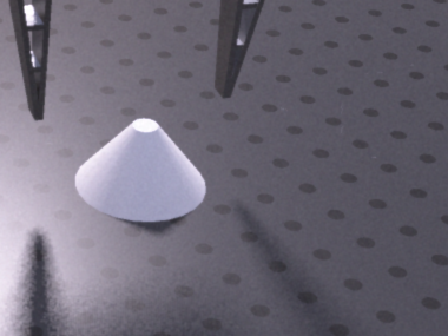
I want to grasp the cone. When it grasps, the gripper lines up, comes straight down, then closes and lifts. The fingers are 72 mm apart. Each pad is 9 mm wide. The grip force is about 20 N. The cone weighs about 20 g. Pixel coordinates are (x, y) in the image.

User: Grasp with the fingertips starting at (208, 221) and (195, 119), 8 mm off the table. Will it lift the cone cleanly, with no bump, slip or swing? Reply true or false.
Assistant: false
